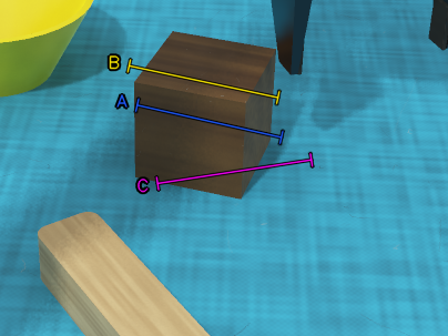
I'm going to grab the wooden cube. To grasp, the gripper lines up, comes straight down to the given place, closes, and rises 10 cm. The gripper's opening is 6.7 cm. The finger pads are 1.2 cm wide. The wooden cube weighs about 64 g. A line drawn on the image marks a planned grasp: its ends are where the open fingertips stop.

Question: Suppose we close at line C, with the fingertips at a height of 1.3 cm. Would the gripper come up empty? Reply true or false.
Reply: true
